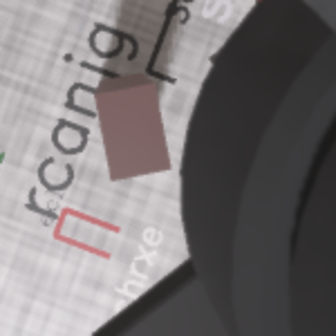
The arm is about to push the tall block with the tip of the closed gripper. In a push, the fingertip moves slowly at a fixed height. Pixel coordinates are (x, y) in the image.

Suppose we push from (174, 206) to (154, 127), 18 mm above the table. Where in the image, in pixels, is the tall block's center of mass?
(128, 116)

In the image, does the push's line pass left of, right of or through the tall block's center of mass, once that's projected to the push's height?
Right of it

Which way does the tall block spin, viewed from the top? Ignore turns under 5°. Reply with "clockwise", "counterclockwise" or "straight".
counterclockwise
